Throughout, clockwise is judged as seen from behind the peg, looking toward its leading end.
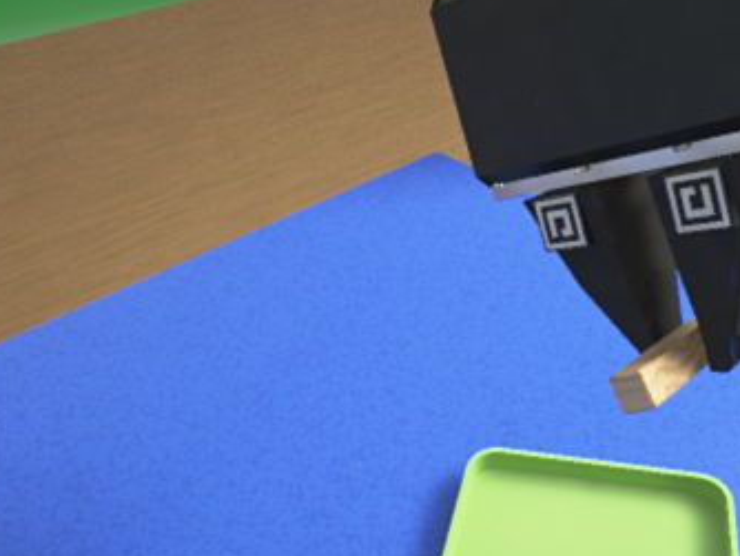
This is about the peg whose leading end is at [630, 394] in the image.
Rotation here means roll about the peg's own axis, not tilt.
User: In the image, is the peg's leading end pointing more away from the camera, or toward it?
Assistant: Toward
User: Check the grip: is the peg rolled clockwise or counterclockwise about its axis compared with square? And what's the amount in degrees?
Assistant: 11.9° clockwise
